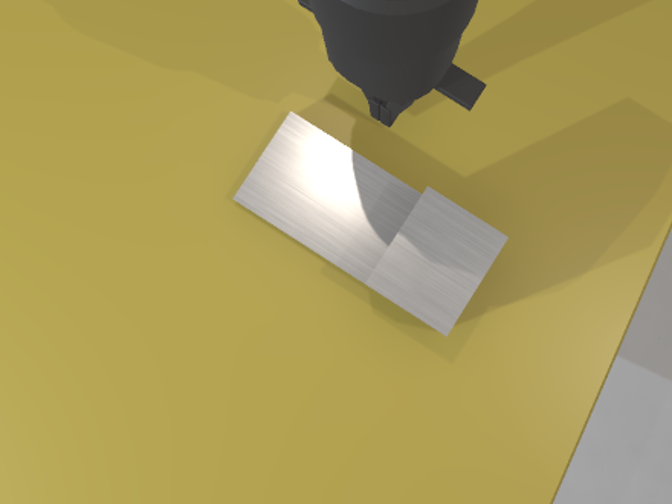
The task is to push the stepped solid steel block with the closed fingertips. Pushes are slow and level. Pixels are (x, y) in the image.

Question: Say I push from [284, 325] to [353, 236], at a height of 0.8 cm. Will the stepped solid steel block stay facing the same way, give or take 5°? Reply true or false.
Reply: false
